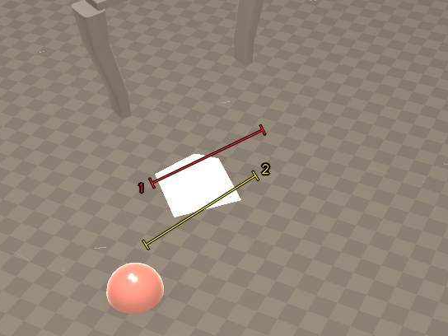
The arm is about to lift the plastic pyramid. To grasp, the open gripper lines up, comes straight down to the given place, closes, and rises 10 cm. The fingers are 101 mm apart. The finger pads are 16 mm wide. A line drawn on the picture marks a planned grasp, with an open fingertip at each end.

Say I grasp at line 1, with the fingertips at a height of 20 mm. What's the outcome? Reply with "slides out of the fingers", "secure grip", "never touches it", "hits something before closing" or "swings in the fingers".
slides out of the fingers
